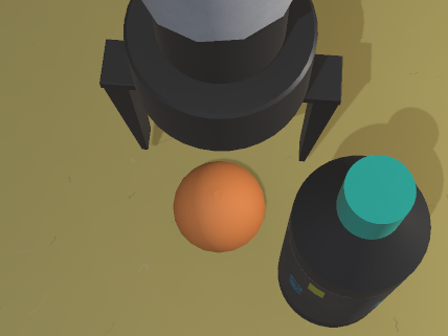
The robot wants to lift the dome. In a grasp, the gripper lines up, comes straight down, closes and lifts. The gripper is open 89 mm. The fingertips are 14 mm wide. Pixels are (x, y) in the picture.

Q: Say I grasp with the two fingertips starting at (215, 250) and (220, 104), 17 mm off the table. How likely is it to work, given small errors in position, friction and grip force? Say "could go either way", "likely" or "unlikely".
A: could go either way
